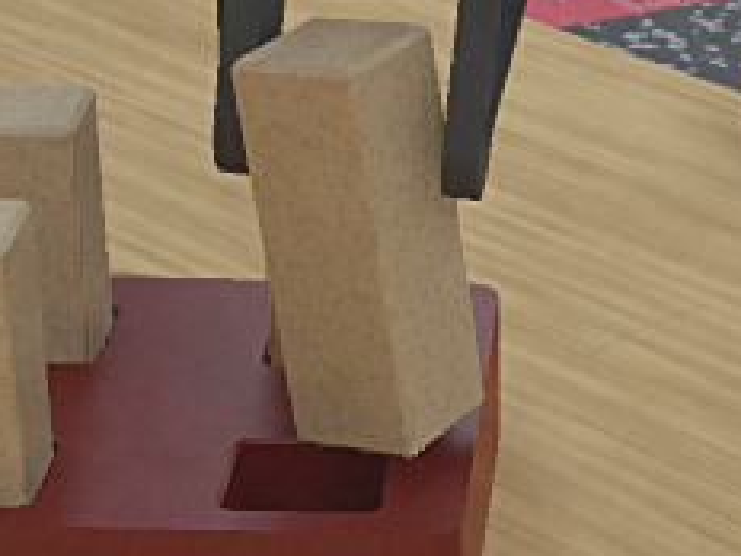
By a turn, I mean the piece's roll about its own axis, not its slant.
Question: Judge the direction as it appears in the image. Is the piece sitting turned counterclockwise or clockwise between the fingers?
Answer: Clockwise
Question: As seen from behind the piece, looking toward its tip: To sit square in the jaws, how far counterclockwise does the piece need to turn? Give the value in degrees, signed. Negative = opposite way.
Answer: 25
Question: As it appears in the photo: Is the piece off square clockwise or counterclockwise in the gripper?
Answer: Clockwise
